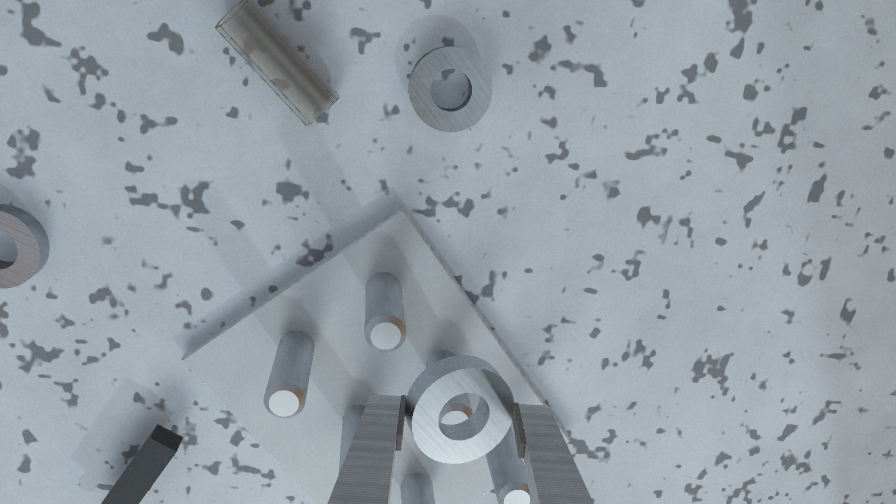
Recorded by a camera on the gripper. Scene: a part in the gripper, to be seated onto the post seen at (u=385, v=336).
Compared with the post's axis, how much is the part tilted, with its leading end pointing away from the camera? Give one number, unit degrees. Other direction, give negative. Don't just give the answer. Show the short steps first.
Leading end at (455, 401)
10 mm back along its center line: (468, 424)
If it were straight, that would be at (460, 425)
The difference has a component of 0.9 px farther from the camera
At about 3.95 px/mm, that's 0.9 / 3.95 = 0.2 mm
Its tail end leans asin(0.2 / 10) = 1° that way, so its leading end points closer to the camera
So: -1

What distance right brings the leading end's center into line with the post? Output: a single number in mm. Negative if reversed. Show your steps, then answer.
Leading end at (455, 401), post at (385, 336)
Gap along the axis ≈ 27.8 mm
Pushed straight on, it lands at (443, 347)
Its miss has a component of 55.1 px right
Scale that way ≈ 3.75 px/mm
Offset = 55.1 / 3.75 = 14.7 mm
So: -14.7

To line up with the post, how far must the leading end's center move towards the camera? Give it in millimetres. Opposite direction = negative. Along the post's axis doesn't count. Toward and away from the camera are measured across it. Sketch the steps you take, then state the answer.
Leading end at (455, 401), post at (385, 336)
Gap along the axis ≈ 27.8 mm
Pushed straight on, it lands at (443, 347)
Its miss has a component of 19.8 px farther from the camera
Scale that way ≈ 3.38 px/mm
Offset = 19.8 / 3.38 = 5.9 mm
So: +5.9

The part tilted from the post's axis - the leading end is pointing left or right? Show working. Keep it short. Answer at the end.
Leading end at (455, 401)
10 mm back along its center line: (468, 424)
If it were straight, that would be at (460, 425)
The difference has a component of 8.7 px right
At about 4.58 px/mm, that's 8.7 / 4.58 = 1.9 mm
Its tail end leans asin(1.9 / 10) = 11° that way, so its leading end points left
So: left

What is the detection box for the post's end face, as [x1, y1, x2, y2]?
[370, 322, 400, 349]

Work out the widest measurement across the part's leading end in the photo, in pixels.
104 px

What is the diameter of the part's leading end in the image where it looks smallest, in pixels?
86 px

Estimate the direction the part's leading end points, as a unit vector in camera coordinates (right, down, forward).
[-0.29, -0.31, 0.90]
